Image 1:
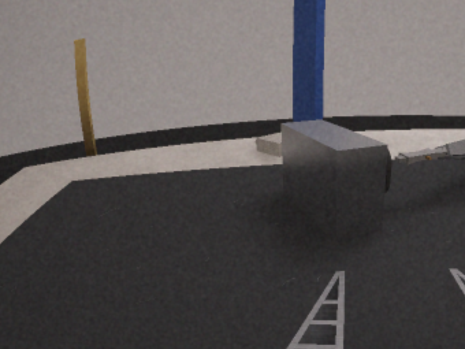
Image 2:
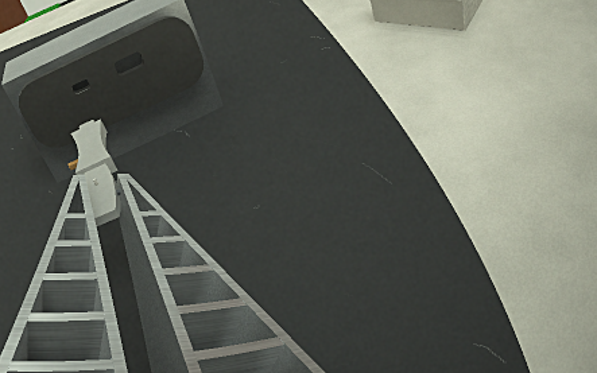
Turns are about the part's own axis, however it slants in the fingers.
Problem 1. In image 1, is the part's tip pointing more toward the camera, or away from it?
Toward
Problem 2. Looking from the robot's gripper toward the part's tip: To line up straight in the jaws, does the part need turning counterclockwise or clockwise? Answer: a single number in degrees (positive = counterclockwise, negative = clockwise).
-28.4
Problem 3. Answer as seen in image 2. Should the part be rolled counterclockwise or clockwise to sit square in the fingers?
Clockwise
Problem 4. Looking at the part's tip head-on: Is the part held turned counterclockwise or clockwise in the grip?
Clockwise
